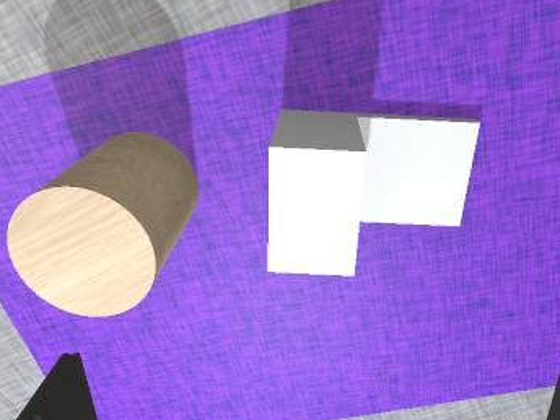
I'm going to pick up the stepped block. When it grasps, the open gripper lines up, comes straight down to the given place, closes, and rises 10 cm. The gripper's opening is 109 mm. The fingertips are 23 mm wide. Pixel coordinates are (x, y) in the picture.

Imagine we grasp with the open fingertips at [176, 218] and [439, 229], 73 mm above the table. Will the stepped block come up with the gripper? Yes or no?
No
